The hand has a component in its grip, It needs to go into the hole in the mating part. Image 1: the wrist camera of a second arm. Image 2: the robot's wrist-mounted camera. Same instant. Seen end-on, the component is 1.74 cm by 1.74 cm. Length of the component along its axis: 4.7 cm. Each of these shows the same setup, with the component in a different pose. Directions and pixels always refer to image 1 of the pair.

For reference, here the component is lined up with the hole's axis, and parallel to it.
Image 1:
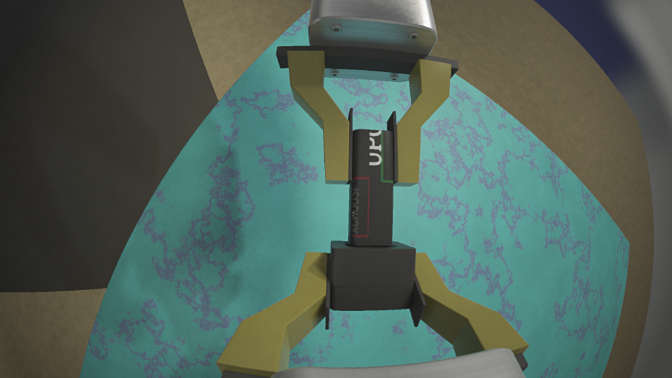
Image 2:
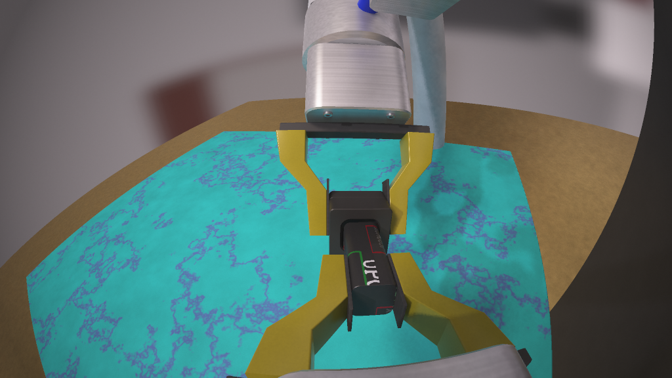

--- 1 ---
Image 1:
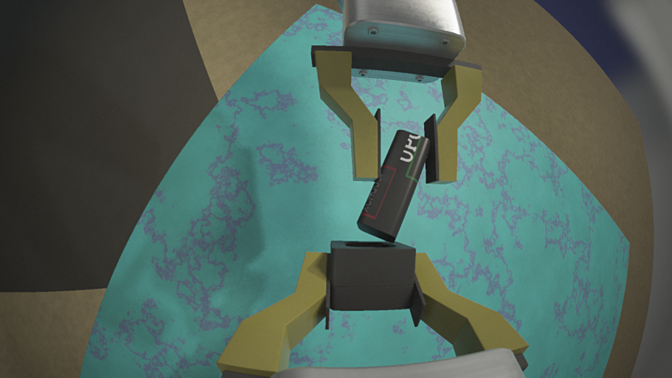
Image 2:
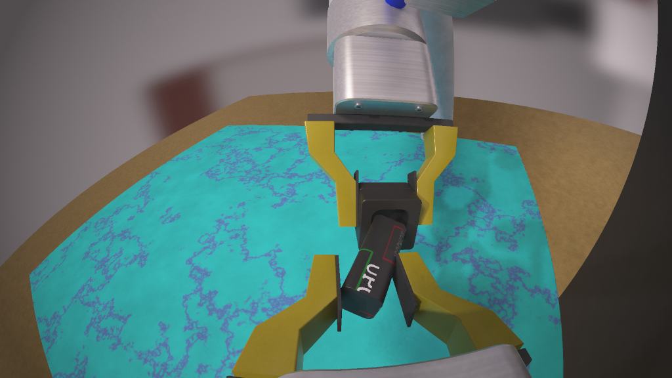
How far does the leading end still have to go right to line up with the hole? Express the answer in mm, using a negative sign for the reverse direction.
-2.7

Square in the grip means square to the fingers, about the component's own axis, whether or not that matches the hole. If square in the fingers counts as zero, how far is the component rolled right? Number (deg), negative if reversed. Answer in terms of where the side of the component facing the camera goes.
-12

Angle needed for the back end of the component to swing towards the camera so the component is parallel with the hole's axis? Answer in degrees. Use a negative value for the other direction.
14

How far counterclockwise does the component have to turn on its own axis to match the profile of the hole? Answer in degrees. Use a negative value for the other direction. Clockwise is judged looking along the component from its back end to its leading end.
14

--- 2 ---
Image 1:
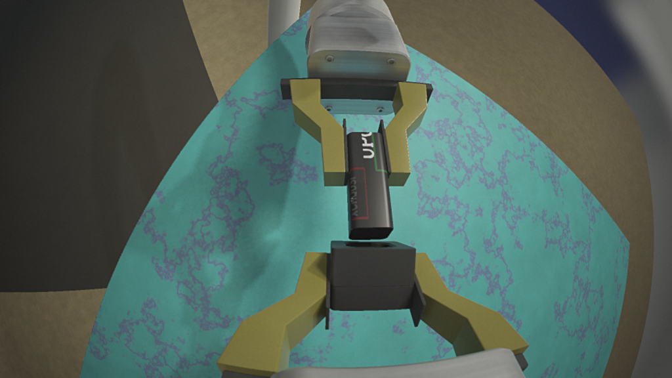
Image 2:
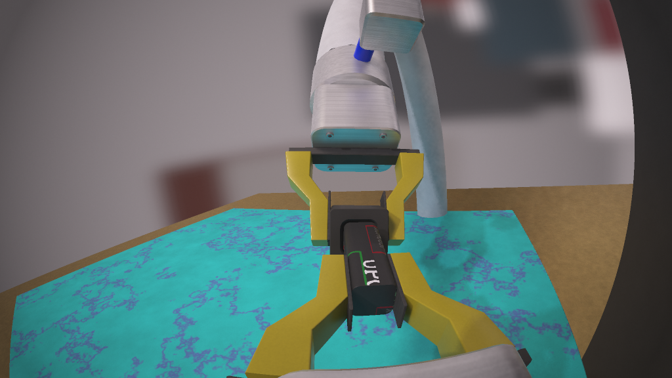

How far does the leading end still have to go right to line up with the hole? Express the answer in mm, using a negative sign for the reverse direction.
-0.4

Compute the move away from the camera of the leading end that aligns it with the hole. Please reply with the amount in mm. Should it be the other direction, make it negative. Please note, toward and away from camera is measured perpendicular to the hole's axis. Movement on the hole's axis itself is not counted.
1.8

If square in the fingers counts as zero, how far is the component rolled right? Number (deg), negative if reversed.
0

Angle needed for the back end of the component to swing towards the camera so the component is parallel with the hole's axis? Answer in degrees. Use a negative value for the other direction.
21

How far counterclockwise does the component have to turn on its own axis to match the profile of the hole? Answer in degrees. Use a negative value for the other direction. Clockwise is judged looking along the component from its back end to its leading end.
0

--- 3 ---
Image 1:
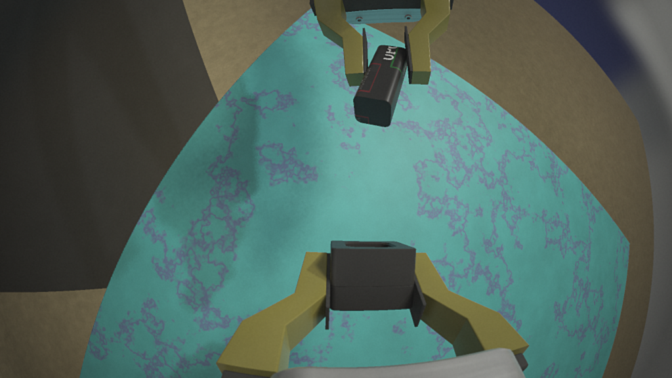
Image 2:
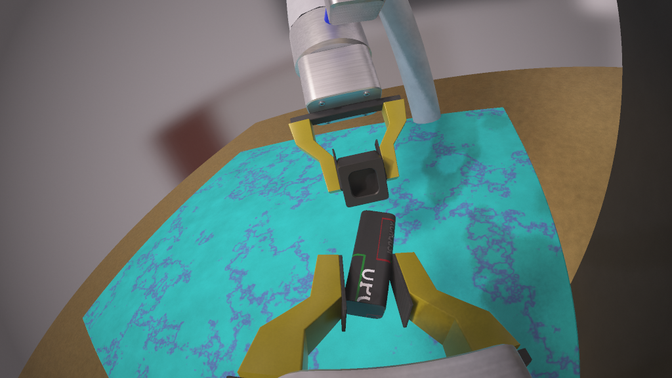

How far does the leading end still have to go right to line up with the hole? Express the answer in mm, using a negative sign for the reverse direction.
-0.7

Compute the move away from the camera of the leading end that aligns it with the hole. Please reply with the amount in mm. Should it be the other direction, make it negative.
0.2

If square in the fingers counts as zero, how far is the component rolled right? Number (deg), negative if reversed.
3

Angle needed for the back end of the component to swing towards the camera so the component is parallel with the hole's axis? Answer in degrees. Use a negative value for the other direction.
22

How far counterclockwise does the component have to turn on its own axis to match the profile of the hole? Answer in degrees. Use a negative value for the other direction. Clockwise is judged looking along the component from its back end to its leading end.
13

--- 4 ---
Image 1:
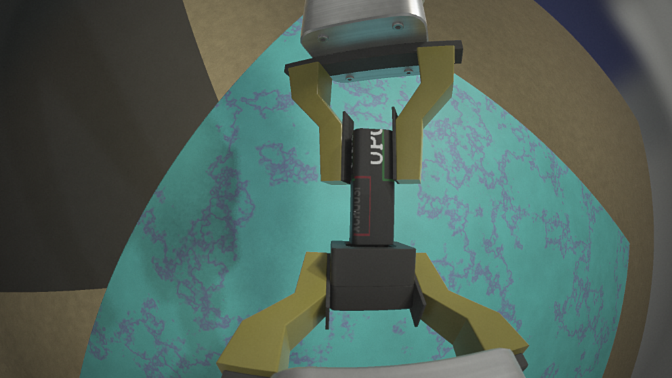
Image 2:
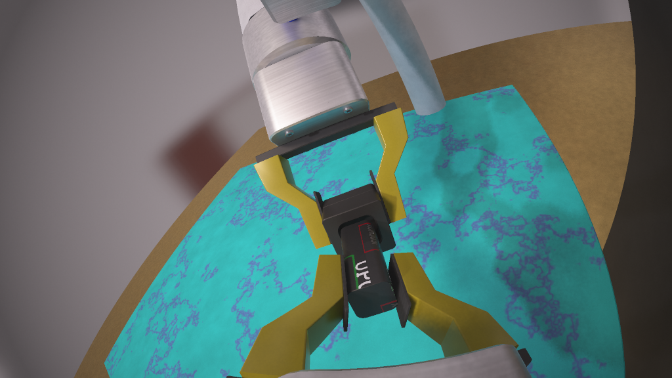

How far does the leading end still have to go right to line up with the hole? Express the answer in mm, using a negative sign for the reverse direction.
-0.6

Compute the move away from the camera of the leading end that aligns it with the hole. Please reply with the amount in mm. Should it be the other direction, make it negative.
-0.3

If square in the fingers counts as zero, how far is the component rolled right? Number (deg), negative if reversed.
22

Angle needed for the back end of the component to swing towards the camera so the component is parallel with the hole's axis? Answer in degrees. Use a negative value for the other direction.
0

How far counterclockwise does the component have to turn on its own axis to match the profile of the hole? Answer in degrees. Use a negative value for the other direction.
0

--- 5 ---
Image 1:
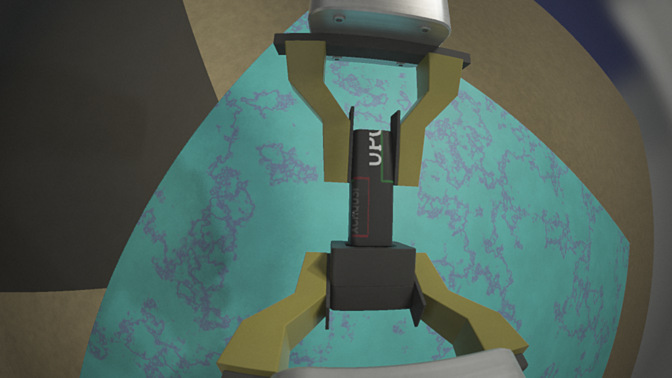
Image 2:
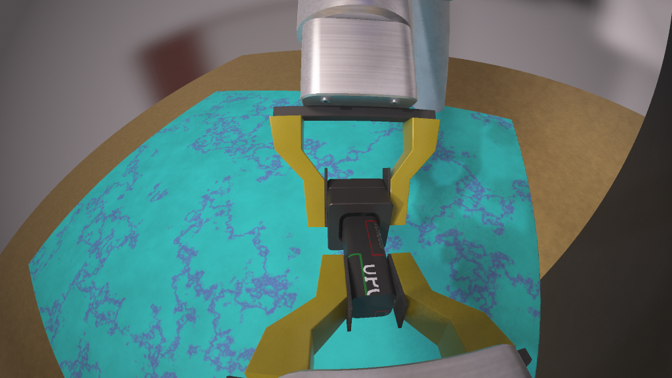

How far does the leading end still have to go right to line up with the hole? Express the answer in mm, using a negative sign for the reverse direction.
0.0

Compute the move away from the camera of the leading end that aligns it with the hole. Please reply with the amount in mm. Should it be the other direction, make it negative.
-0.1

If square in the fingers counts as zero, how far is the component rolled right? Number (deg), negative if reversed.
0

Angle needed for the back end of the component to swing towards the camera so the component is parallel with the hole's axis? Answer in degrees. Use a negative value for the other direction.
0

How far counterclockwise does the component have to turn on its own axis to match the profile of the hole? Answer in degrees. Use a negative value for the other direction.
0
